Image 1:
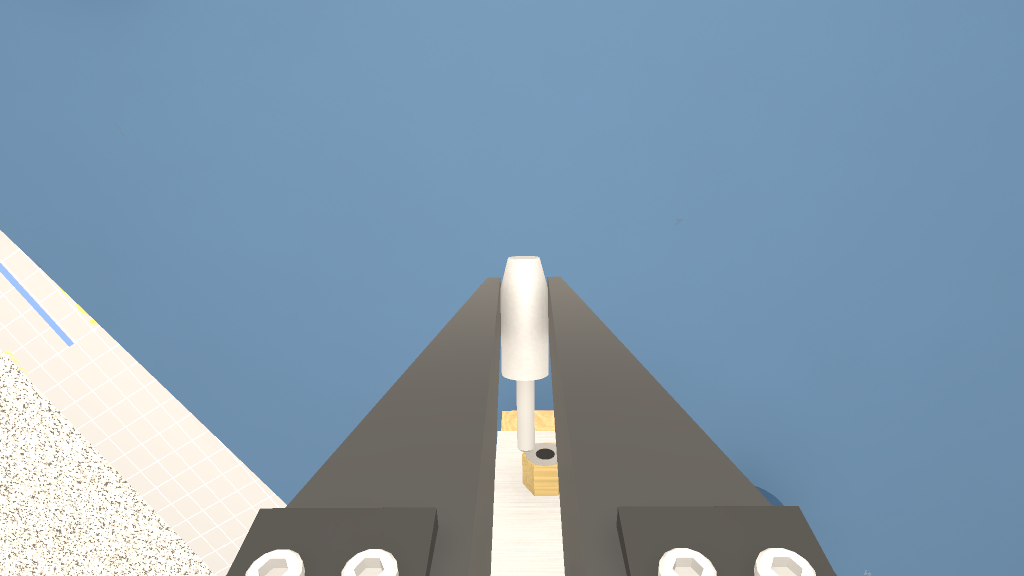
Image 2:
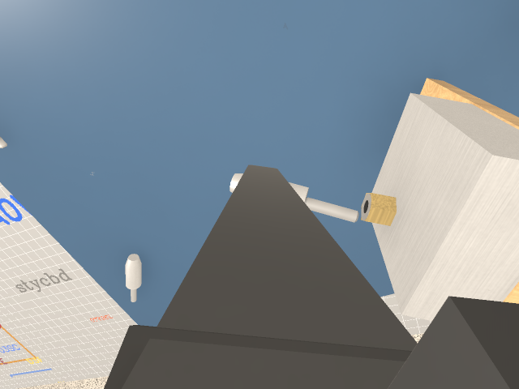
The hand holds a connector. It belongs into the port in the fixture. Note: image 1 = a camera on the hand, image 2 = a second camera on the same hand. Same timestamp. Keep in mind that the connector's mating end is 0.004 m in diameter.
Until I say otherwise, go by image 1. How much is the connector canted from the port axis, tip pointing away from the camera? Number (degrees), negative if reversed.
-9.2

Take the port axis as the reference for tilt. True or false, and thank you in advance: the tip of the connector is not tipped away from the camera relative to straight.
True

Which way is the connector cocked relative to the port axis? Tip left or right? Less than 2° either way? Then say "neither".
neither

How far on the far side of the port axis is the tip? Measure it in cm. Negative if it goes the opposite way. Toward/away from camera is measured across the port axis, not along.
-0.04
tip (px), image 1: (526, 449)
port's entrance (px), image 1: (545, 454)
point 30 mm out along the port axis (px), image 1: (545, 332)
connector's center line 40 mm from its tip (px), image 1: (523, 275)
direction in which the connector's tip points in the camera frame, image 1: [0.02, 0.99, 0.16]
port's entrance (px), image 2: (366, 206)
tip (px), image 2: (357, 217)
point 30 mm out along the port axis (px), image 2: (275, 189)
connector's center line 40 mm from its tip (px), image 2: (243, 185)
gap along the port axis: 0.14 cm
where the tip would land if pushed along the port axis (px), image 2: (362, 218)
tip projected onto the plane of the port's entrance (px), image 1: (526, 454)
